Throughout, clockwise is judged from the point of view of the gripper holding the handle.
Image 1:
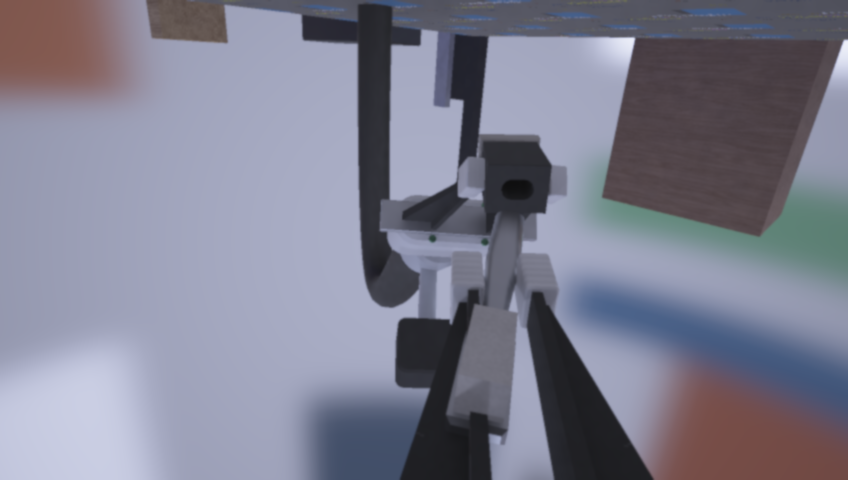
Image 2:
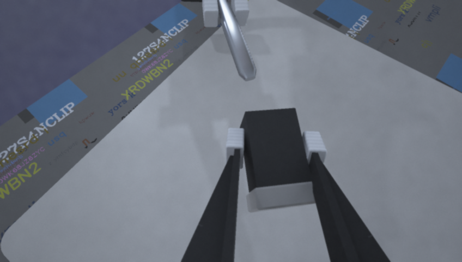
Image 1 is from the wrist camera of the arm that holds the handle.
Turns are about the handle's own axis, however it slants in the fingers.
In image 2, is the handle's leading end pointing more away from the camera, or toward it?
toward

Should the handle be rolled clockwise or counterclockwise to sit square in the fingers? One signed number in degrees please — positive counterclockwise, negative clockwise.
4.3
